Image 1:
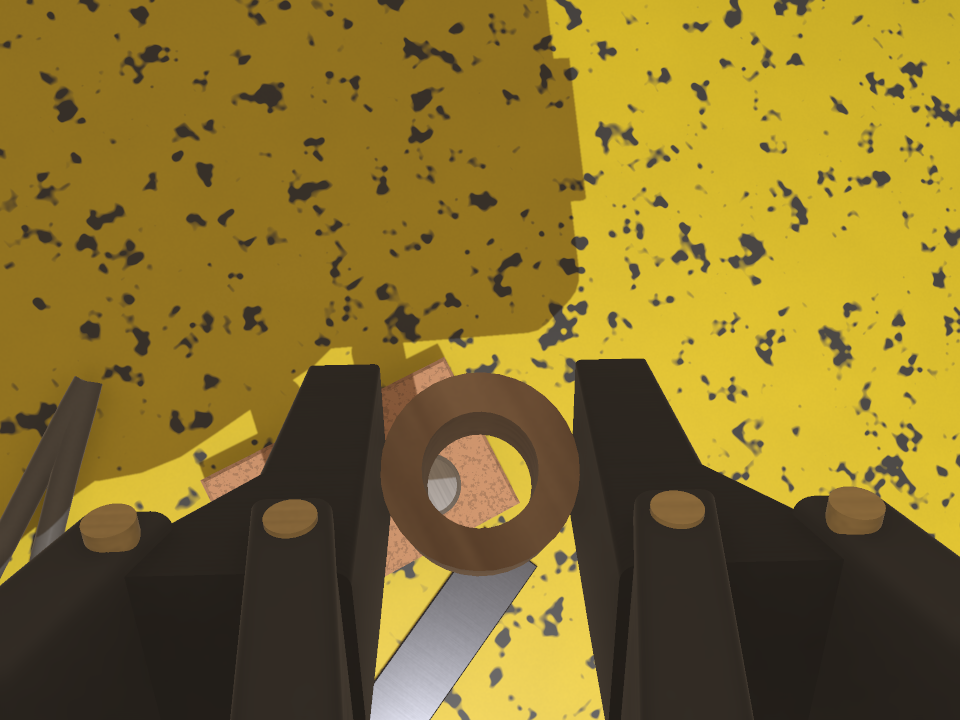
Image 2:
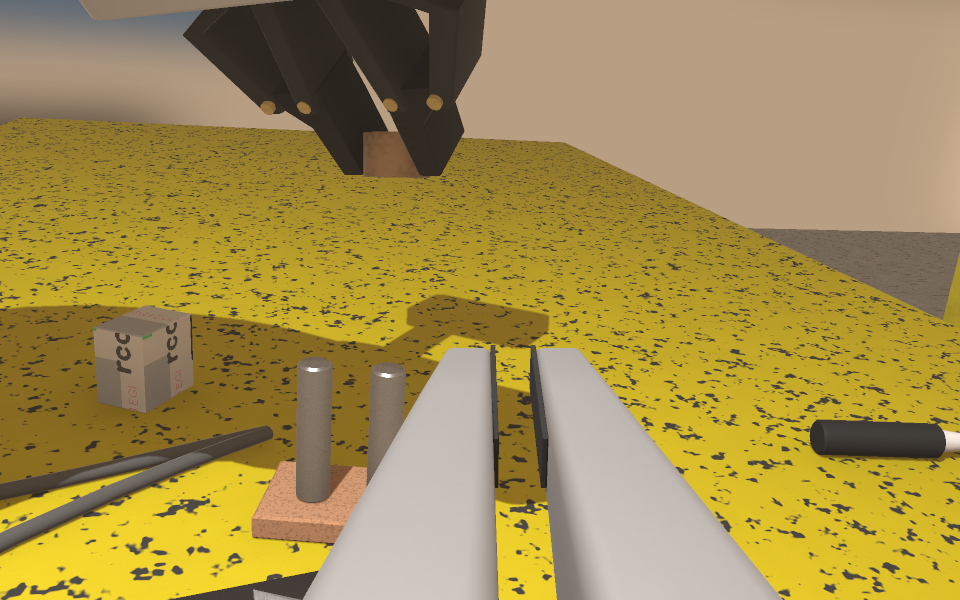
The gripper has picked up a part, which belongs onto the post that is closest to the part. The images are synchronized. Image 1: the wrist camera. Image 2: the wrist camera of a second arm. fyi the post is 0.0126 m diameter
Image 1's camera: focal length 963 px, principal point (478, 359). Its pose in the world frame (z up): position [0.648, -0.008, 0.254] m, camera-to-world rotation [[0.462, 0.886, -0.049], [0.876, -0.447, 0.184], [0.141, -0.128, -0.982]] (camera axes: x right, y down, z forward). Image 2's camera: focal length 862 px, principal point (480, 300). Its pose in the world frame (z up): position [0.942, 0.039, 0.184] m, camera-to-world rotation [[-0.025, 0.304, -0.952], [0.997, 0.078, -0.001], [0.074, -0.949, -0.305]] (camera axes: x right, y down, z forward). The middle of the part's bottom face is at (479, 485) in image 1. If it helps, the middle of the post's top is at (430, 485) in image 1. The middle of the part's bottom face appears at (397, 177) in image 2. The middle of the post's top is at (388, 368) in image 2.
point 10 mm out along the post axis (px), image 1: (434, 485)
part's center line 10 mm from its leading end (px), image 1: (479, 474)
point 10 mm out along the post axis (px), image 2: (389, 341)
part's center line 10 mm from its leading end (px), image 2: (397, 146)
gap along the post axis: 68.9 mm
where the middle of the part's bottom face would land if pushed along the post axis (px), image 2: (388, 368)
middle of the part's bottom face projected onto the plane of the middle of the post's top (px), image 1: (429, 485)
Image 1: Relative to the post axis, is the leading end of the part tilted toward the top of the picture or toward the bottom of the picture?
down
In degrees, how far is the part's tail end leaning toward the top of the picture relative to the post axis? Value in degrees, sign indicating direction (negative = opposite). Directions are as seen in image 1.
7
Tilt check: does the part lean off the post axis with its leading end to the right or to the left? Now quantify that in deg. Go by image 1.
8 deg right
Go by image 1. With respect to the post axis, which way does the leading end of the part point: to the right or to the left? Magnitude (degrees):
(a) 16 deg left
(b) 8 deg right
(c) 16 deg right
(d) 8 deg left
b
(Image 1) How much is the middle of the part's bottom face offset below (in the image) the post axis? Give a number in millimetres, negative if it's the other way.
0.0
